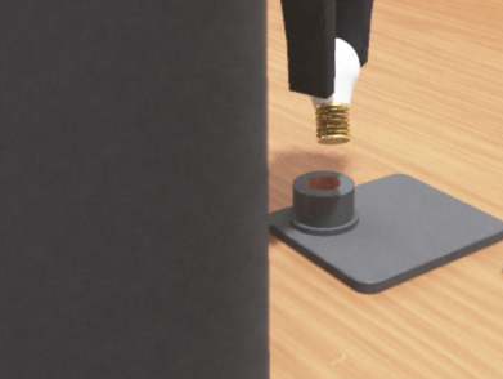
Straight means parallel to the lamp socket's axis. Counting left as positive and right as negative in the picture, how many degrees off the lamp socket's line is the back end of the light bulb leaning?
4°
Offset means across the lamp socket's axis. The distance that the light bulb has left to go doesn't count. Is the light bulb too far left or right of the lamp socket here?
right
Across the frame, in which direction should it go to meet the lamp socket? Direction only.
left
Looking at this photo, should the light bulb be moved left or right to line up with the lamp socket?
It should be moved left.
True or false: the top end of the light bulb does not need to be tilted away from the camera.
True
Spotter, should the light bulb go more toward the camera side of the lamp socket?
No
